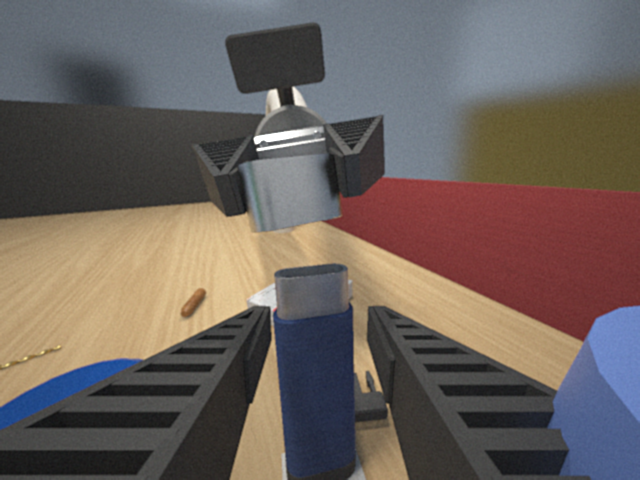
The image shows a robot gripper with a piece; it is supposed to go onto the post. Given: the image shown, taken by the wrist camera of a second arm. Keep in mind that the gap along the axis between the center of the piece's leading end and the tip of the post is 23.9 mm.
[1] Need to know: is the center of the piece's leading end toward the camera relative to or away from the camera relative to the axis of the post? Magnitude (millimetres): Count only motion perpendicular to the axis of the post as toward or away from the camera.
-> toward, 7.8 mm
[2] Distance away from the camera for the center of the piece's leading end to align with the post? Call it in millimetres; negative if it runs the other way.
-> 7.8
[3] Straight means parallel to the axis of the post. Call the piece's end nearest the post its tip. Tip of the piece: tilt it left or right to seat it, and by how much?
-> Left by 6°
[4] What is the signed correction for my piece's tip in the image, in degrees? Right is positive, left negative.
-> -6°
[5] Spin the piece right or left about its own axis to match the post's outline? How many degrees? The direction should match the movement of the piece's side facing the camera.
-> left, 12 degrees
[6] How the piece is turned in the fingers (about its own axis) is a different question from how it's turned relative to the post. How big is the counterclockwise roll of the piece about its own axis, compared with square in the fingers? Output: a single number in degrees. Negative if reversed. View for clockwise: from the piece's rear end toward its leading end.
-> 21
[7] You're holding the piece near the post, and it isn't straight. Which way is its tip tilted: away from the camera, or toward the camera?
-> toward
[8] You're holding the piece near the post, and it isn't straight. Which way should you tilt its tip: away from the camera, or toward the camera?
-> away
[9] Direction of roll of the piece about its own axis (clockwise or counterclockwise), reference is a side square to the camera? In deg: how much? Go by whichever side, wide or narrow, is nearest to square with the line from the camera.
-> counterclockwise, 18 degrees
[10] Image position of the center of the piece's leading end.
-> (298, 223)
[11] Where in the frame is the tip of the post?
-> (311, 270)
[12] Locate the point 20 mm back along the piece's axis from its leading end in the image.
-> (290, 174)
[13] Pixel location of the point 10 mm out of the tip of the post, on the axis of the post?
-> (310, 249)
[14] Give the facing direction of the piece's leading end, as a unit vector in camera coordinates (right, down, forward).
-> [0.16, 0.98, 0.16]
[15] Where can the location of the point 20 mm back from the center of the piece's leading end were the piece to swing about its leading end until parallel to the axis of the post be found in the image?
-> (295, 173)
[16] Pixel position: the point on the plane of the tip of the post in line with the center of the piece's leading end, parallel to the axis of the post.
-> (301, 277)
